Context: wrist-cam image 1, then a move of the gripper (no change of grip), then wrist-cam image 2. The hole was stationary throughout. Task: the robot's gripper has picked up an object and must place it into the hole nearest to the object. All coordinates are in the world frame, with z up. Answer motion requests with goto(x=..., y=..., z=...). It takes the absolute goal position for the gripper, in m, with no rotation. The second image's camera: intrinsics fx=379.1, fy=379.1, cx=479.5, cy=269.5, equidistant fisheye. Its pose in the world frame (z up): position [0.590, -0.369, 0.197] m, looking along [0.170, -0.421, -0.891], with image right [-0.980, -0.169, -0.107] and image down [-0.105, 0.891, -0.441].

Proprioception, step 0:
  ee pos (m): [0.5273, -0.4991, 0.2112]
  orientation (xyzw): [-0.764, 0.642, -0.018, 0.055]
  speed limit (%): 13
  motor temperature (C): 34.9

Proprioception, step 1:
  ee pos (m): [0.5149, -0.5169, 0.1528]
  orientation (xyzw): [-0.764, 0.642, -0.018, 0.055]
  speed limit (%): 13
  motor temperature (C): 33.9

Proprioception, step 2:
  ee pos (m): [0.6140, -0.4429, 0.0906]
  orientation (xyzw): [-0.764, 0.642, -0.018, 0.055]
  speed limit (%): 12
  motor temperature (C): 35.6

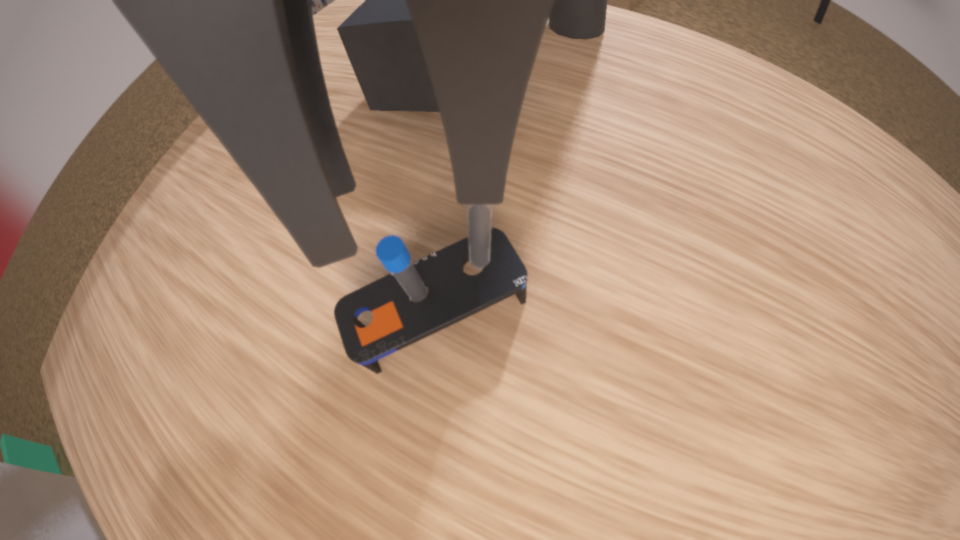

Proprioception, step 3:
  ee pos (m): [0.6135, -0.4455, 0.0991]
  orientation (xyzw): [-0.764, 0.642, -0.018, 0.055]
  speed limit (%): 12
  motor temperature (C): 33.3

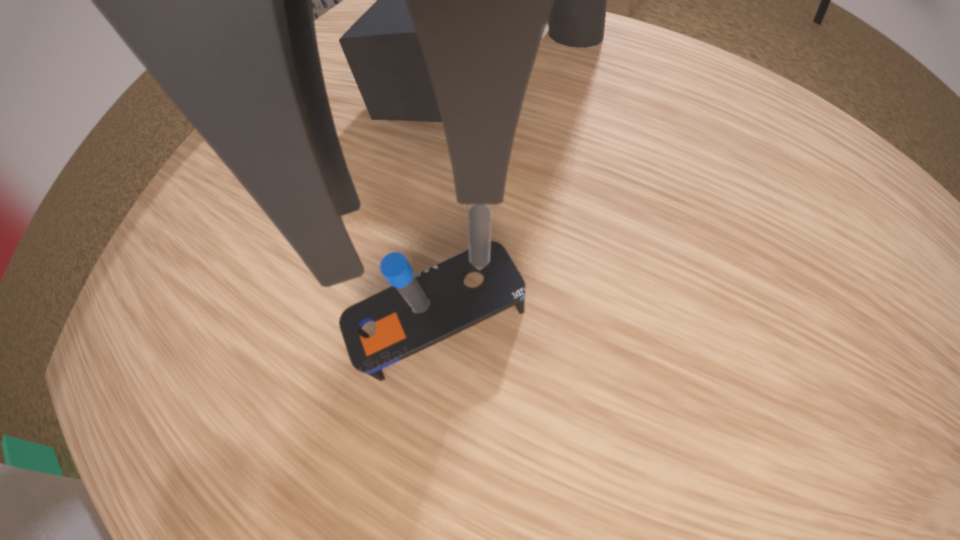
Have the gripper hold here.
goto(x=0.6135, y=-0.4455, z=0.0991)

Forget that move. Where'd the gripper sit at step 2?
[0.6140, -0.4429, 0.0906]

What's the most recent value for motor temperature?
33.3 C

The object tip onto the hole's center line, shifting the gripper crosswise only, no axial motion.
goto(x=0.6181, y=-0.4457, z=0.0991)
